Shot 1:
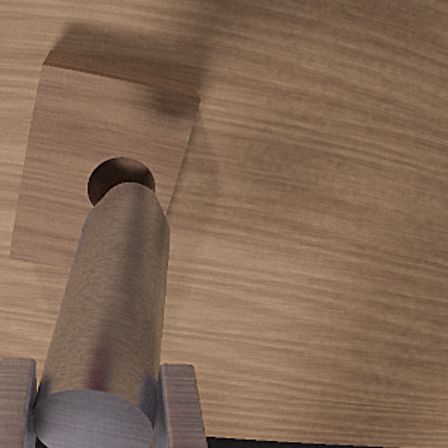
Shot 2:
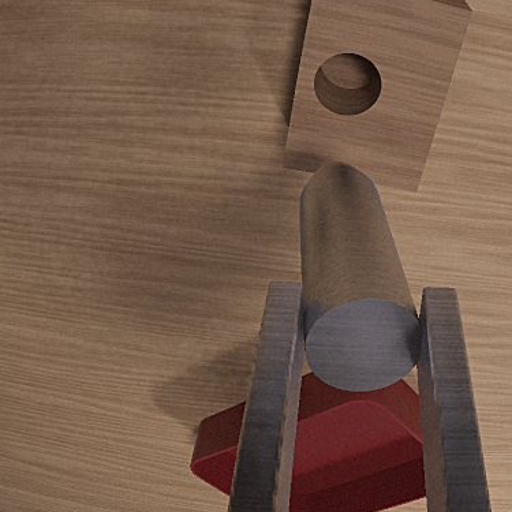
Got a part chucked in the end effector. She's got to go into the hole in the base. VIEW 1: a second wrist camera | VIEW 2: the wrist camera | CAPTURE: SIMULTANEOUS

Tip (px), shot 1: (131, 206)
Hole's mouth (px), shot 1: (121, 188)
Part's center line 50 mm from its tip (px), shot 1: (112, 310)
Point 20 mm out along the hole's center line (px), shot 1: (122, 209)
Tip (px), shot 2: (336, 185)
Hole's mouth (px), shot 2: (347, 84)
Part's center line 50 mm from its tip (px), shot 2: (349, 258)
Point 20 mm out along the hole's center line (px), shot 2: (345, 102)
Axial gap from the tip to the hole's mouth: 54.2 mm
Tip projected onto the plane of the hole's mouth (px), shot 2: (343, 121)
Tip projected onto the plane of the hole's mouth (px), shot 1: (127, 150)
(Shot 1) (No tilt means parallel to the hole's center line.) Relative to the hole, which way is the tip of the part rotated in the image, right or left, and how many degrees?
Right, 8 degrees
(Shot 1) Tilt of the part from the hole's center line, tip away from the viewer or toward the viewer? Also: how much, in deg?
Toward, 6°
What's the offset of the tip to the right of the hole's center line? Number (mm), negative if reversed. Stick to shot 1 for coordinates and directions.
3.2
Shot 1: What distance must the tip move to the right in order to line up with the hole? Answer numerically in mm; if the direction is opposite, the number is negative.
-3.2
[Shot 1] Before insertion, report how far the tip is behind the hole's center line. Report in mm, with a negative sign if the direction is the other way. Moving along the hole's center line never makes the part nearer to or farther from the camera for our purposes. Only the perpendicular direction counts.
-16.7
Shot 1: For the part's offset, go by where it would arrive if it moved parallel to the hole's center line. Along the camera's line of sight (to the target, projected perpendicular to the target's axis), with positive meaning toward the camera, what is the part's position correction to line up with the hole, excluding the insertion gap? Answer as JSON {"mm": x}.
{"mm": -16.7}
